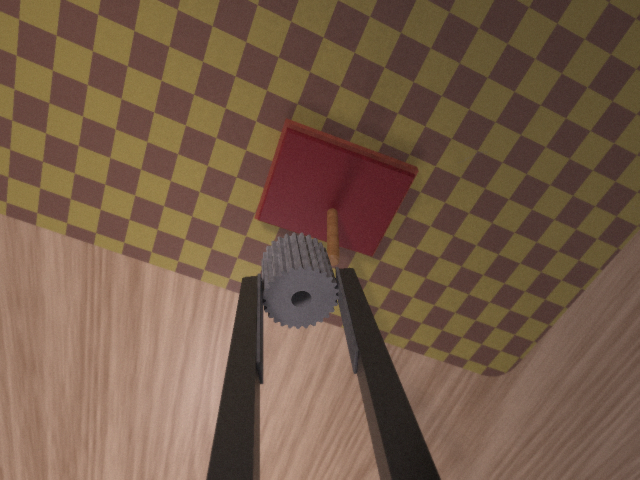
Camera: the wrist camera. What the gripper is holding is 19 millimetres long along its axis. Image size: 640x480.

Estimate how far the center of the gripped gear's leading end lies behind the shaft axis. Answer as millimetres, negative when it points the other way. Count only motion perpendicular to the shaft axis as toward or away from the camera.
-16.5
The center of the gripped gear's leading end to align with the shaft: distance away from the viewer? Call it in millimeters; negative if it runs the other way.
+16.5
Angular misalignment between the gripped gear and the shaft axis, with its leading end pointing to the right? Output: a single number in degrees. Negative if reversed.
-9
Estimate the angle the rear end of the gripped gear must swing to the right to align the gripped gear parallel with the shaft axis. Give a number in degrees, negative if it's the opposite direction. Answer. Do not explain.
-9
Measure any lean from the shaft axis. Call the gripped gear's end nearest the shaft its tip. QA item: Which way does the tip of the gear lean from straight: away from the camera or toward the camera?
The tip leans 4° away from the camera.
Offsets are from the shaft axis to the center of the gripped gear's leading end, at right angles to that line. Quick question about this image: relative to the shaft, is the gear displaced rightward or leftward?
It's displaced leftward.
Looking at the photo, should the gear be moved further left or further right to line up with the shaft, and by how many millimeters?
Further right, 13.2 mm
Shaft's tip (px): (333, 261)
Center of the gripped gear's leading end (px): (295, 262)
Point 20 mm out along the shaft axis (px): (334, 295)
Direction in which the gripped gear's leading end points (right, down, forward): [-0.15, -0.48, 0.87]
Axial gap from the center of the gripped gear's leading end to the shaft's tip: 24.2 mm
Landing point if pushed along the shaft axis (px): (299, 223)
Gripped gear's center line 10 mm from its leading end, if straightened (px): (292, 282)
